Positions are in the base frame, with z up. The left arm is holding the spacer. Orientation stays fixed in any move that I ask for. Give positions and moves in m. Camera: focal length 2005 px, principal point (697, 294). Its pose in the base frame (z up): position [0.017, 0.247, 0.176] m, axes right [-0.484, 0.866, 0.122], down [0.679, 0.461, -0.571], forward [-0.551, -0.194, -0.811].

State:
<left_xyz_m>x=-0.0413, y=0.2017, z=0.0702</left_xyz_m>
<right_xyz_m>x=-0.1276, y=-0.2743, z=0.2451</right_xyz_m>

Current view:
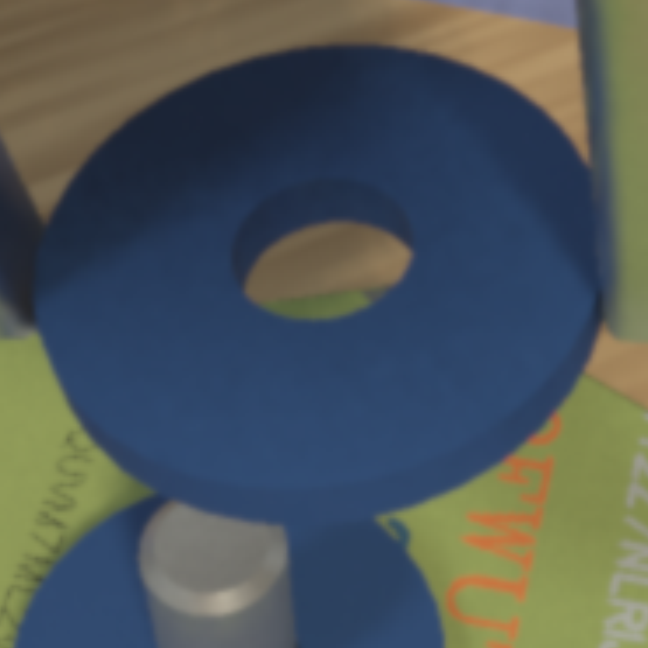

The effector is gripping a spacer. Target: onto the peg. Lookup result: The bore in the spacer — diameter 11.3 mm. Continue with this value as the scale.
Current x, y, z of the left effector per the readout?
x=-0.0413, y=0.2017, z=0.0702
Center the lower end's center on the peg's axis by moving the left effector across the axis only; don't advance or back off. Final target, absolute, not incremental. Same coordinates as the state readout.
x=-0.0336, y=0.1955, z=0.0702
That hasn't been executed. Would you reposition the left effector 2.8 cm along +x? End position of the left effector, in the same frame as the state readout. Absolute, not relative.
x=-0.0133, y=0.2017, z=0.0702
